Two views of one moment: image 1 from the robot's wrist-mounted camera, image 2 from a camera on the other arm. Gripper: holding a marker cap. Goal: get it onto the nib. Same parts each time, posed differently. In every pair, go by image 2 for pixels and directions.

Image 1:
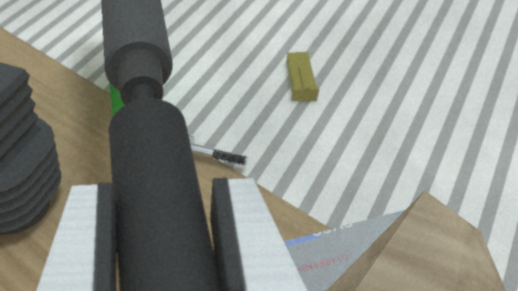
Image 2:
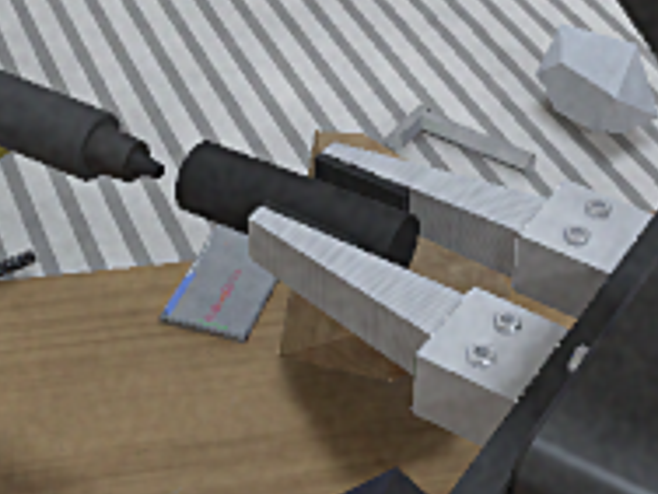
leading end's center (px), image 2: (195, 175)
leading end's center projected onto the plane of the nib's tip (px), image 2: (160, 161)
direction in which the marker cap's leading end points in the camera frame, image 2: [-0.89, -0.28, 0.37]

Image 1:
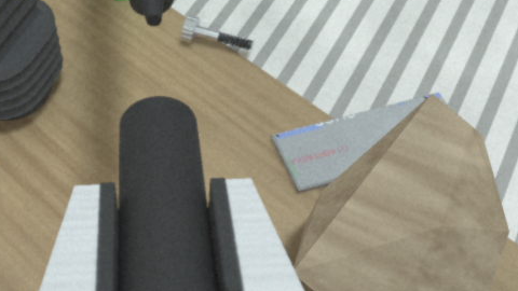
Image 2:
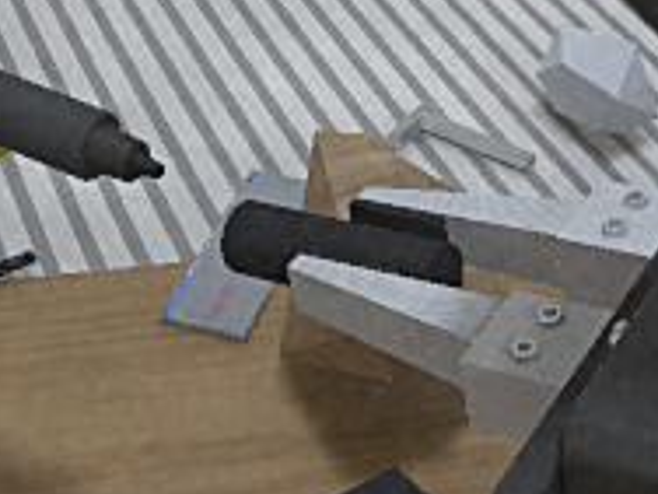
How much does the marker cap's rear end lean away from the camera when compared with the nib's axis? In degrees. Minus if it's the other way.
-11.0
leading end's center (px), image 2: (243, 236)
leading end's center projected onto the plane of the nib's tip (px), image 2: (159, 201)
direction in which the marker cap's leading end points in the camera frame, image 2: [-0.85, -0.12, 0.51]
